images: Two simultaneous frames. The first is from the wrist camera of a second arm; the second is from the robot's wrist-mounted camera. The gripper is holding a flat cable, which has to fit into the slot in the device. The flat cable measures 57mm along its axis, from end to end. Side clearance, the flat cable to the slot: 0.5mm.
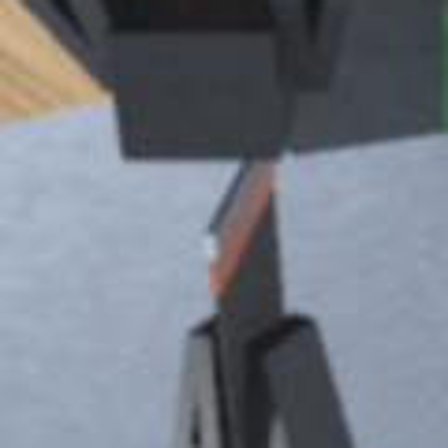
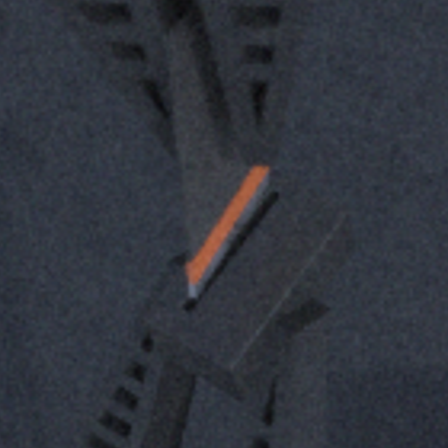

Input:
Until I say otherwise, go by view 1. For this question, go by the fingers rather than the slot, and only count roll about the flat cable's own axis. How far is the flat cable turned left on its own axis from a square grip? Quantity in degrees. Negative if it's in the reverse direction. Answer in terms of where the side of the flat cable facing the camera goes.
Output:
-20
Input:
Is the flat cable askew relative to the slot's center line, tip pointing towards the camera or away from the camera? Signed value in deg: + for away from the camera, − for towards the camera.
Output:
-10
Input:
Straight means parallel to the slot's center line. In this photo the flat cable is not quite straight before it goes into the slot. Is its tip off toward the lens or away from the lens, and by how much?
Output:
Toward the lens, 10°
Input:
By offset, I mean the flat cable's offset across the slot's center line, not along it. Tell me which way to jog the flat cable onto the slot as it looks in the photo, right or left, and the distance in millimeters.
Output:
Right, 3.2 millimeters
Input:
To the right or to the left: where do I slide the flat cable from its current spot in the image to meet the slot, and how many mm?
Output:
To the right, 3.2 mm
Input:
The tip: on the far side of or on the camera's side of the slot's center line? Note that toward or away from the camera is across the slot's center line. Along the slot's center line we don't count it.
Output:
camera's side
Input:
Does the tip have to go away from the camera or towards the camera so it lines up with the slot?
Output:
away
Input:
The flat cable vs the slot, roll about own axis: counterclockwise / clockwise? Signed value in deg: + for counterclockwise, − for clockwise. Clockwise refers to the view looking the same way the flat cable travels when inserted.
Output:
9
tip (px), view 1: [239, 175]
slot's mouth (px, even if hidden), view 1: [257, 105]
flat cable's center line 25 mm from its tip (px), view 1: [254, 313]
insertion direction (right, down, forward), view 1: [0.00, -0.85, -0.53]
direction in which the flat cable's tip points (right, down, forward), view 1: [0.02, -0.74, -0.67]
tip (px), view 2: [230, 238]
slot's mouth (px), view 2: [231, 248]
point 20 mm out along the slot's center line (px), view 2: [213, 189]
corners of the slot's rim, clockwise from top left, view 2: [271, 188], [280, 193], [189, 311], [180, 306]
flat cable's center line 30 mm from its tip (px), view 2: [225, 116]
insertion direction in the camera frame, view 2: [0.01, 0.35, 0.93]
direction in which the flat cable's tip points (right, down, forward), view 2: [-0.11, 0.48, 0.87]
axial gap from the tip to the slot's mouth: 9.5 mm
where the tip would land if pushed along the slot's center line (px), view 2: [238, 264]
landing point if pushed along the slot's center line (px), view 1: [233, 110]
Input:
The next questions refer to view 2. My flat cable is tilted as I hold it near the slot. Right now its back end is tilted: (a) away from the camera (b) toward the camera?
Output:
a
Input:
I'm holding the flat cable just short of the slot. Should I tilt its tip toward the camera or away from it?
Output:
Away from the camera.
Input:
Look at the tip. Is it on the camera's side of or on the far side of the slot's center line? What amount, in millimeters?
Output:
camera's side, 3.5 mm
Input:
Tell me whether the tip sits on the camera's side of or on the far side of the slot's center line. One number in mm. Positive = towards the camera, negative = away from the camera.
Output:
3.5
